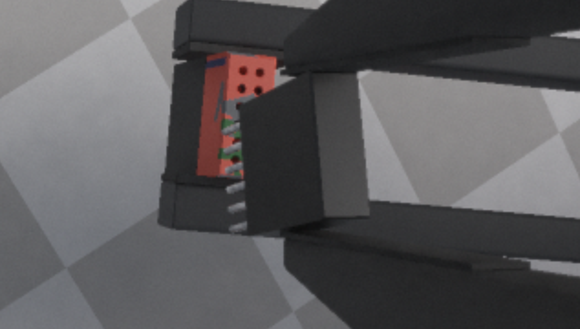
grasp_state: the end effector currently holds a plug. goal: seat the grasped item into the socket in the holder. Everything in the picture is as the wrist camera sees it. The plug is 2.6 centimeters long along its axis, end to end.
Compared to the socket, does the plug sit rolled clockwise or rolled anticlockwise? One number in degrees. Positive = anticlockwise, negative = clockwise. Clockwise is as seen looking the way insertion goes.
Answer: 5
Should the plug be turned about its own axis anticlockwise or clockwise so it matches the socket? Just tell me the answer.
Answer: clockwise
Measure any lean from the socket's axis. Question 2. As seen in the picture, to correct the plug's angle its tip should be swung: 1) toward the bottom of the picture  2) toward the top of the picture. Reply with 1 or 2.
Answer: 2
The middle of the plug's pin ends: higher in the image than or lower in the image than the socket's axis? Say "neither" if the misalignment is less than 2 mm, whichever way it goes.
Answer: lower
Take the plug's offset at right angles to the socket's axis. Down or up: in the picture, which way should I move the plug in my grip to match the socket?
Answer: up
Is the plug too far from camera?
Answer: No
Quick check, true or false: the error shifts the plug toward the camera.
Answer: True
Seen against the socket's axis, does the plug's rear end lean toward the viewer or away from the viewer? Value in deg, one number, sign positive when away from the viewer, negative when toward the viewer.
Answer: 4
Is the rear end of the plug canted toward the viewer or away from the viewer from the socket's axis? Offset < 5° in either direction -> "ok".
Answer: ok
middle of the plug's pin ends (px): (238, 180)
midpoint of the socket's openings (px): (247, 116)
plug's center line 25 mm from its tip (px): (337, 145)
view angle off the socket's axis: 23°
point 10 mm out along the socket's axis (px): (276, 113)
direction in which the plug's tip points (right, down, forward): [-0.32, 0.17, 0.93]
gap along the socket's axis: 11 mm
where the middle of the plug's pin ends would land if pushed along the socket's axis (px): (208, 178)
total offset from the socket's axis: 11 mm
